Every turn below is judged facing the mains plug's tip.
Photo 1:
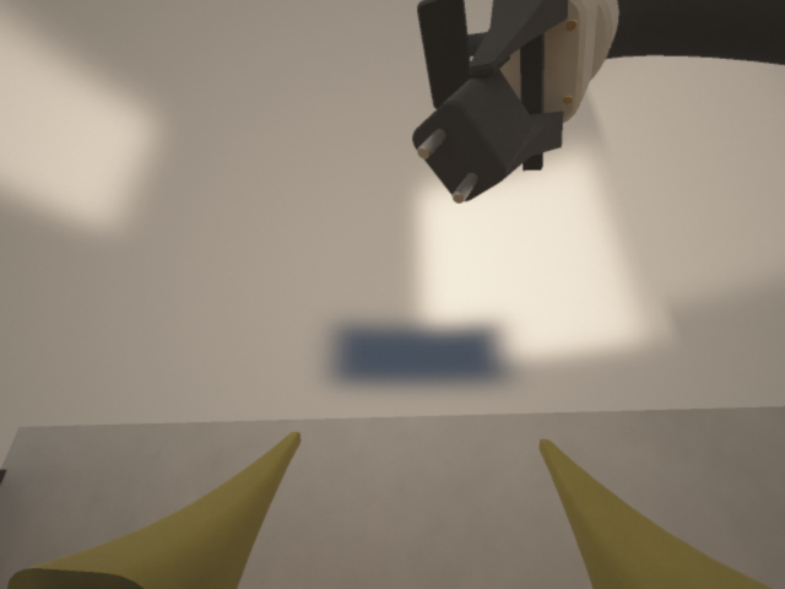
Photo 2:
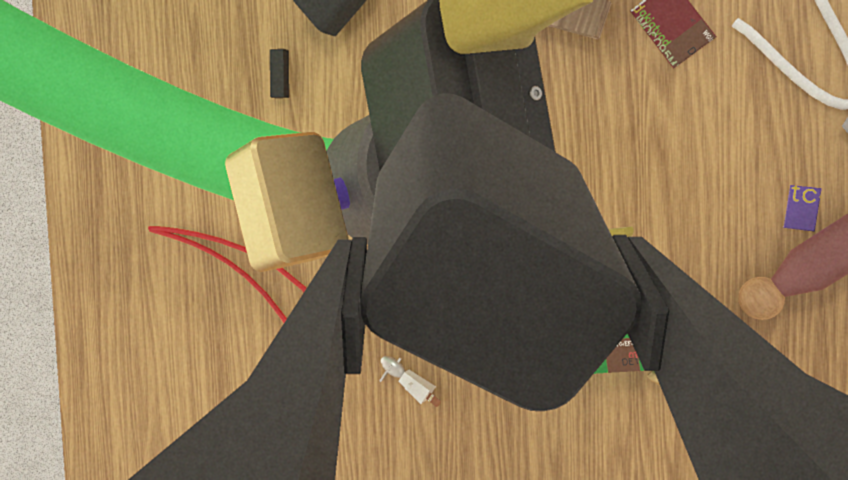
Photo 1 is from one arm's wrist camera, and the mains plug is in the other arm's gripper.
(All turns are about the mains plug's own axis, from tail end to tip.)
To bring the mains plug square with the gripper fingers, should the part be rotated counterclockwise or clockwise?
Clockwise

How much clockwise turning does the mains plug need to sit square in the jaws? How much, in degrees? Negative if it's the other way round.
31
